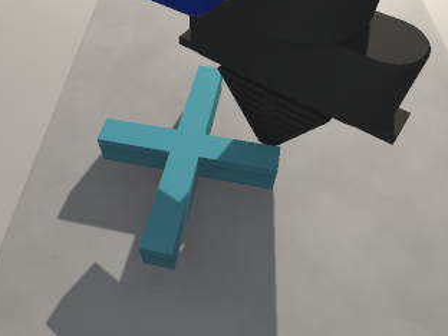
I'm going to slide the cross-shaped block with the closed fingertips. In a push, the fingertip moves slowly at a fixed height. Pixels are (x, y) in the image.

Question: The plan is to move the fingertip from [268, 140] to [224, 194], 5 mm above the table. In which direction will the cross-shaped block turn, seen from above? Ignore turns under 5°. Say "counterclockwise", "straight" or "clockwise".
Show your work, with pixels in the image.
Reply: In the image, it goes mostly down.
The center of mass is at [188, 153]. Projected to the push's height, it's at [188, 158].
The push's line passes right of the center of mass.
Pushing down, right of the center of mass, turns it clockwise.
Answer: clockwise
